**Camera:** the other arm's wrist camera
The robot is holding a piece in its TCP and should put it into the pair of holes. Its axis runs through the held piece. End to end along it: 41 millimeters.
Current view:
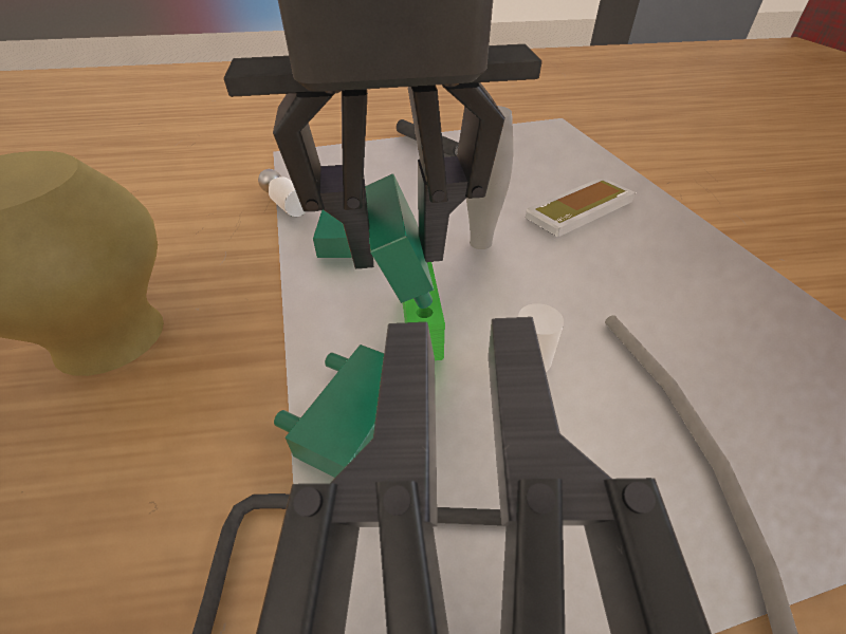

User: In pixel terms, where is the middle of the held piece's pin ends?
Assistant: [420, 278]
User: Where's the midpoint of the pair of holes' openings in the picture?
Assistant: [420, 287]
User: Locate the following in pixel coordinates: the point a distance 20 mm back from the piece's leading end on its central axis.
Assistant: [403, 247]
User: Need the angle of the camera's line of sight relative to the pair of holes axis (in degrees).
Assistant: 50
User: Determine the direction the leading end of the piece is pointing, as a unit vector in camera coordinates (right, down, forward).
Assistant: [0.37, 0.64, 0.67]
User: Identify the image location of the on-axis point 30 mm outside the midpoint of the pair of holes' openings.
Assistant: [419, 236]
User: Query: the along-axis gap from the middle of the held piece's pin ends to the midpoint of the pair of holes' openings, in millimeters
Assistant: 8.1
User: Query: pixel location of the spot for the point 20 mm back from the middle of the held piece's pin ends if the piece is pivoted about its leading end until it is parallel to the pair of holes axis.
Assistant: [419, 243]
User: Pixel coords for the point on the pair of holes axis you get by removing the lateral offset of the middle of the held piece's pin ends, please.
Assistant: [419, 274]
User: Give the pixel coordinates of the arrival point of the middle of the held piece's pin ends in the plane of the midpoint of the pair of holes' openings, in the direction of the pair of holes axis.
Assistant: [420, 291]
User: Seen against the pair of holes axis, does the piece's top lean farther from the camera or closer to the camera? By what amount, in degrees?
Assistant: 1 degree closer
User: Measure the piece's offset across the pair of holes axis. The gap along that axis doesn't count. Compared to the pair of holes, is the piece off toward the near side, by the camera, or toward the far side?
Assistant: Toward the near side, 3.2 mm.
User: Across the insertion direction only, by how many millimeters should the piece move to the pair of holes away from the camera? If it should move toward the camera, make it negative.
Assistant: +3.2 mm
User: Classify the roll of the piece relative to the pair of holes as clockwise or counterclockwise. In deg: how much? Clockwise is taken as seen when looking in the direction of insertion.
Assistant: 2 degrees counterclockwise
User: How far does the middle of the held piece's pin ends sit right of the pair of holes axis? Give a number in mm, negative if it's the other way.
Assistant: +0.1
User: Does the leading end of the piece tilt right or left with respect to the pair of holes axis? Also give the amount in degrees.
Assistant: 21 degrees right
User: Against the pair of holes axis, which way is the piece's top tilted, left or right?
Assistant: left
